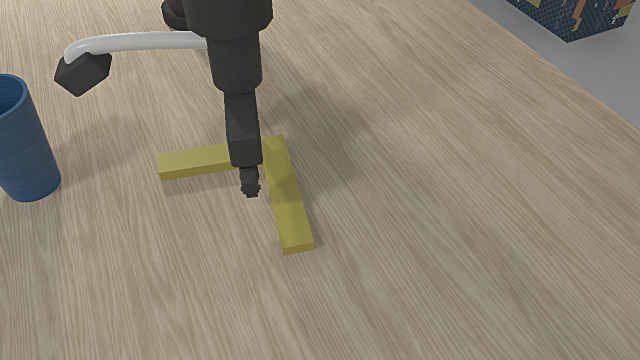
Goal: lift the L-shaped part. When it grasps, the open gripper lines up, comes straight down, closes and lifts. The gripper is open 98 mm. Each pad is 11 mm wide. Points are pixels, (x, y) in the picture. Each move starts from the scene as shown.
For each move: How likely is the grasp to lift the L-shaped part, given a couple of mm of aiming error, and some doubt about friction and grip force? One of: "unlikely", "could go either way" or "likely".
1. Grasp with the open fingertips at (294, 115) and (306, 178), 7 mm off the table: unlikely
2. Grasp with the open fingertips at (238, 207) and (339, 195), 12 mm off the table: could go either way
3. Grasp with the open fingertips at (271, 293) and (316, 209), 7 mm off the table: unlikely
